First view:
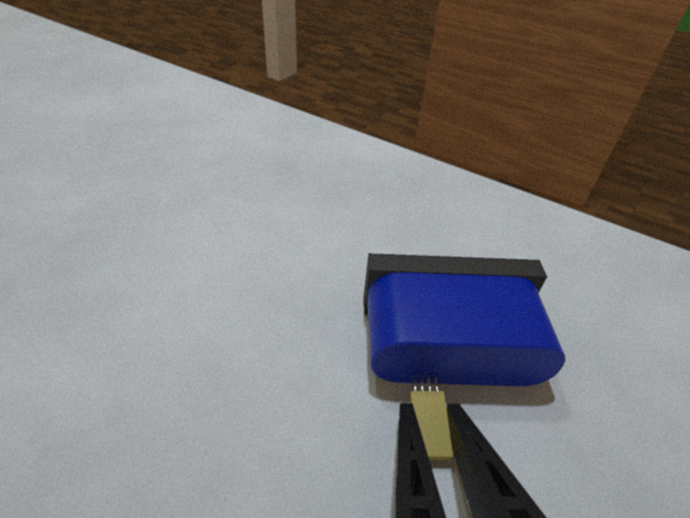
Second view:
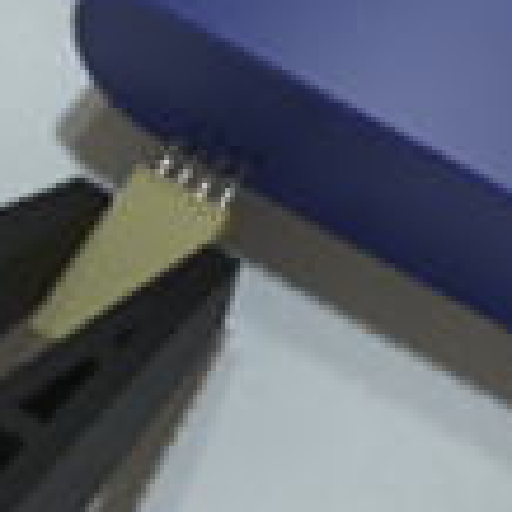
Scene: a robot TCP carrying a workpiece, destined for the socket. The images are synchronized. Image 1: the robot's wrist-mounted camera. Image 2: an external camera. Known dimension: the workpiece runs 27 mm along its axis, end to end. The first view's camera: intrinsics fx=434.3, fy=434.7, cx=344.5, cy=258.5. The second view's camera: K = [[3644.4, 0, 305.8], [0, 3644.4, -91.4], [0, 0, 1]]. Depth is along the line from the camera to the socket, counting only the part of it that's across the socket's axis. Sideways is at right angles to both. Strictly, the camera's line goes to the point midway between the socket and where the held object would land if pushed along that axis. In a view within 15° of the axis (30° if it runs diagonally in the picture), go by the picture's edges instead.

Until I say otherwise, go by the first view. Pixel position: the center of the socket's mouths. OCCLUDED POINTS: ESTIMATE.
[426, 373]
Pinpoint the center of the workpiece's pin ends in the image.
[424, 376]
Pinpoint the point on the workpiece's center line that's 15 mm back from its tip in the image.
[429, 420]
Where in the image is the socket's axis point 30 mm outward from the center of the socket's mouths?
[439, 461]
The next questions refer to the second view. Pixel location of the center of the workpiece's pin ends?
[216, 150]
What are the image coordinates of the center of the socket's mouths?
[228, 145]
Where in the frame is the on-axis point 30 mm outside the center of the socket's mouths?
[63, 356]
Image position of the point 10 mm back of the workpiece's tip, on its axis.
[165, 227]
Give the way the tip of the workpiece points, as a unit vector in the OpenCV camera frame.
[0.52, -0.77, 0.38]
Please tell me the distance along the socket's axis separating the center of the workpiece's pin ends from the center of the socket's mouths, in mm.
1.2
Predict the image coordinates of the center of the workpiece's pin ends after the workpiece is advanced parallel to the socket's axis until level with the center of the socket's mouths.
[223, 142]
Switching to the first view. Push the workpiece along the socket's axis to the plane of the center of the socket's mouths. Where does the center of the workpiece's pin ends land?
[424, 373]
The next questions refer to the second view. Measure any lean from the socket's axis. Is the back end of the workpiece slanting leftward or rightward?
It slants rightward.
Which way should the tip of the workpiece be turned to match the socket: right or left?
Right
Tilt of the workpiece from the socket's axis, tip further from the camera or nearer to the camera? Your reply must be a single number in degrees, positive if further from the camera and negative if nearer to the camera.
-9
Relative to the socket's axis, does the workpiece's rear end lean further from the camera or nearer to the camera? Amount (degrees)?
9° further
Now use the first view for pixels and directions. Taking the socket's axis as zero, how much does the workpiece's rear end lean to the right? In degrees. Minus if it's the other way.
-1
